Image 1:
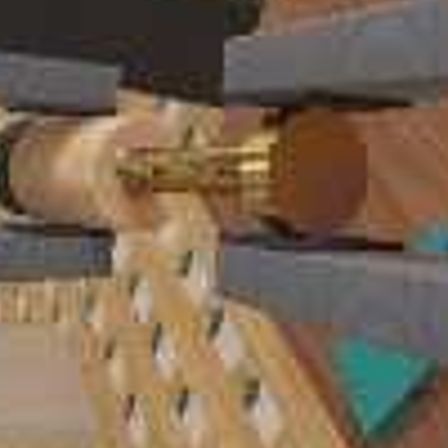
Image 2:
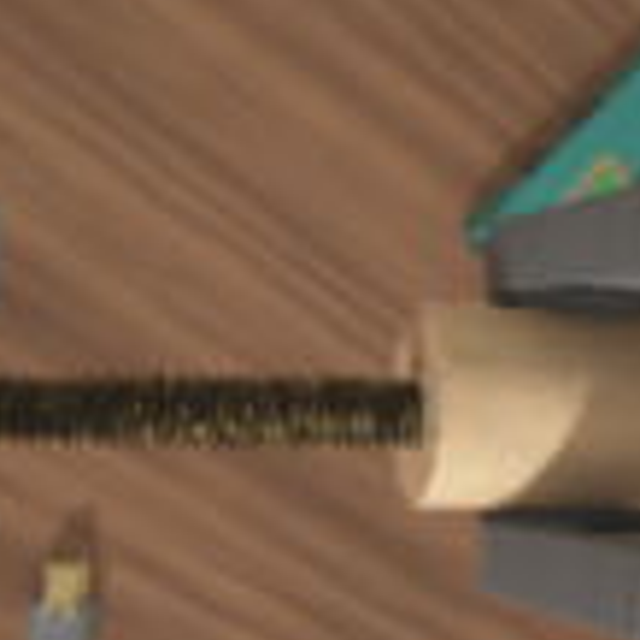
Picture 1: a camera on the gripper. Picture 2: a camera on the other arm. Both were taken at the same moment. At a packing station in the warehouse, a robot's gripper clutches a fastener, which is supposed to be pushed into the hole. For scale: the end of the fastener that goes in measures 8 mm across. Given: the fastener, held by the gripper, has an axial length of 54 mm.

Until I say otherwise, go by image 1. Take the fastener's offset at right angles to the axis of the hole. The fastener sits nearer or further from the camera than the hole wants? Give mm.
Nearer, 3 mm.

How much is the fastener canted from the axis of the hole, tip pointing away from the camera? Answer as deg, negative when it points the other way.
+3

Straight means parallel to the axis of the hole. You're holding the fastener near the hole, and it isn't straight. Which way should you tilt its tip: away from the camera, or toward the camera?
toward

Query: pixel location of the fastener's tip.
[131, 169]

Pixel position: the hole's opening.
[143, 174]

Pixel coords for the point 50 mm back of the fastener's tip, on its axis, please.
[302, 171]

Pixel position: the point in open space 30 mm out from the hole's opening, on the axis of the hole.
[243, 179]

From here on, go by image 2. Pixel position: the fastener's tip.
[418, 412]

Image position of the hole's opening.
[415, 404]

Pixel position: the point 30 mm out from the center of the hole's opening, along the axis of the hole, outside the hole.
[131, 396]

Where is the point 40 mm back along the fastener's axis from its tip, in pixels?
[22, 409]

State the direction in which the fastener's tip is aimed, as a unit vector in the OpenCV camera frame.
[0.93, 0.01, 0.36]

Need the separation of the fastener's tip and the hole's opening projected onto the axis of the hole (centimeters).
0.0 cm

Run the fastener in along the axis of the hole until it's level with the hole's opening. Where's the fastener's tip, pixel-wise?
[422, 412]

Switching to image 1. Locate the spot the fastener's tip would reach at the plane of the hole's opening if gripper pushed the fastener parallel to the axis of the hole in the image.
[130, 169]
